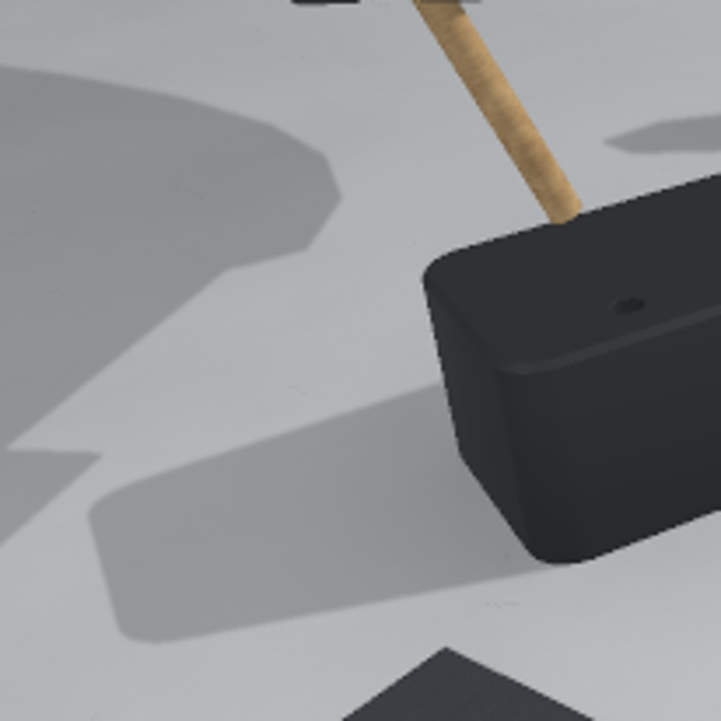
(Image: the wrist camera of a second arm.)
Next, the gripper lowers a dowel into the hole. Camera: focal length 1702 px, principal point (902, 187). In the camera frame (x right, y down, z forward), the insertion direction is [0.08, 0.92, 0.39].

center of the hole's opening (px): (627, 305)
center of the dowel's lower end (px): (566, 211)
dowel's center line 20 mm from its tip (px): (494, 95)
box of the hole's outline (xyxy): [610, 297, 645, 313]
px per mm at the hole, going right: 6.1
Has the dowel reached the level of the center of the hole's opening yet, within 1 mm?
no
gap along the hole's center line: 0.0359 m
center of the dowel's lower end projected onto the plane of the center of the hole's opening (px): (606, 441)
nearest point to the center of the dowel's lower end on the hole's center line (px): (594, 102)
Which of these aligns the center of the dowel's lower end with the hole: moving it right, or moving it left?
right
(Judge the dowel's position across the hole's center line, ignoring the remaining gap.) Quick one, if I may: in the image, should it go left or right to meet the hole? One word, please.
right
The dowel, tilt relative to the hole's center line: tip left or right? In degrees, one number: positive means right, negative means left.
18.4
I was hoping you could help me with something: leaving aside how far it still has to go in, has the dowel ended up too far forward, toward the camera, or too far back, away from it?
forward
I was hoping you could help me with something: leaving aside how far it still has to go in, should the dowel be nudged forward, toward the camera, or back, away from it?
back
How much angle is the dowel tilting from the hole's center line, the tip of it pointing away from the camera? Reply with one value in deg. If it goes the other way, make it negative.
9.8
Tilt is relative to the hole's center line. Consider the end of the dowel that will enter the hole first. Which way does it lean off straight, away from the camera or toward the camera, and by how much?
Away from the camera, 9.8°
